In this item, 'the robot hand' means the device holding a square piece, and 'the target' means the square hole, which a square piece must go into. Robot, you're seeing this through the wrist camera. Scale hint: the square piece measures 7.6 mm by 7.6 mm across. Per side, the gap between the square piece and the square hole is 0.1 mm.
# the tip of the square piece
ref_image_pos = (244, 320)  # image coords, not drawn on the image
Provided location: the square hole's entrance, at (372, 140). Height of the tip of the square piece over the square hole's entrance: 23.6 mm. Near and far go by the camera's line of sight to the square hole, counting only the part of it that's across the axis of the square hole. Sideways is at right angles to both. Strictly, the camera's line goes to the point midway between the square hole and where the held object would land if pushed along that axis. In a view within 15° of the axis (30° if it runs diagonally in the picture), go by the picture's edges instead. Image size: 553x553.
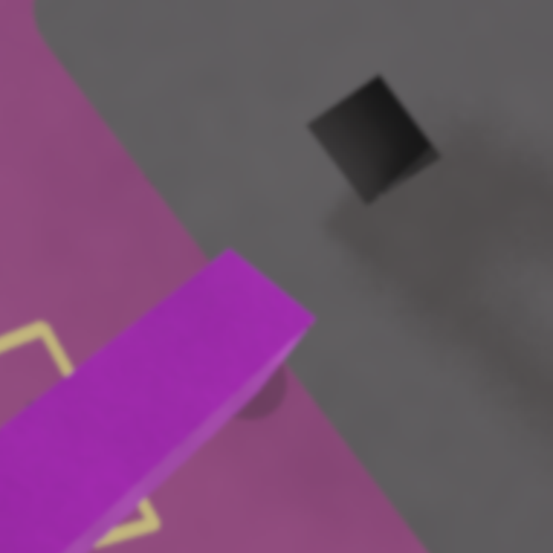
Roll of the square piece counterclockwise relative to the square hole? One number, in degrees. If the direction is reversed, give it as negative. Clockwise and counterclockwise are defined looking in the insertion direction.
17
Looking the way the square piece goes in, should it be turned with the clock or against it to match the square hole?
With it
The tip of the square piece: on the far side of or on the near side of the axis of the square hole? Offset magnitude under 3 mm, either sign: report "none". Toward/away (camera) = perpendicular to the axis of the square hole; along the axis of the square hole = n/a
none
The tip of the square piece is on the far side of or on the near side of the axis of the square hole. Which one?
far side
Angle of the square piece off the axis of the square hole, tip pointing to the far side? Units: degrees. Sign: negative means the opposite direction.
9
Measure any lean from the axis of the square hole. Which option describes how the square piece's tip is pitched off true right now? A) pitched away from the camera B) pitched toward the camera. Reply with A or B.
A
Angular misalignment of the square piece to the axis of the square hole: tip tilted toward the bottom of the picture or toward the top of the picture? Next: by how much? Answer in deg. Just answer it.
down, 1°
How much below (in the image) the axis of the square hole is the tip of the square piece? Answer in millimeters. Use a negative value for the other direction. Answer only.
3.4
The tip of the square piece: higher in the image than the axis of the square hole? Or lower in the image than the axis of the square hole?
lower
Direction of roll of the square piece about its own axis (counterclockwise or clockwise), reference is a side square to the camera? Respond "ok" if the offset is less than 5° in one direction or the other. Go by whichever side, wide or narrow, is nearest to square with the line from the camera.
counterclockwise
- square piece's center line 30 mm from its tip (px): (56, 482)
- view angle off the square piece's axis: 29°
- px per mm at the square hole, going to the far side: 11.3
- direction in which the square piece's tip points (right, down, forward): [0.52, -0.34, 0.79]
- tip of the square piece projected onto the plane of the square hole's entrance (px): (383, 191)
